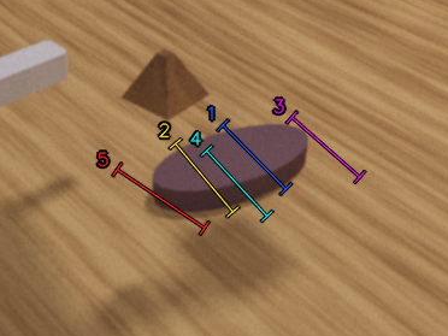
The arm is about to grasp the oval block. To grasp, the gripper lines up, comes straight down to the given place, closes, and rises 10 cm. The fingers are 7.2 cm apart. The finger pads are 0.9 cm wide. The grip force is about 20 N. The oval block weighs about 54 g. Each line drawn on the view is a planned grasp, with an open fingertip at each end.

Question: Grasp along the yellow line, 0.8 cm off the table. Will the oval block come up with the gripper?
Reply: Yes
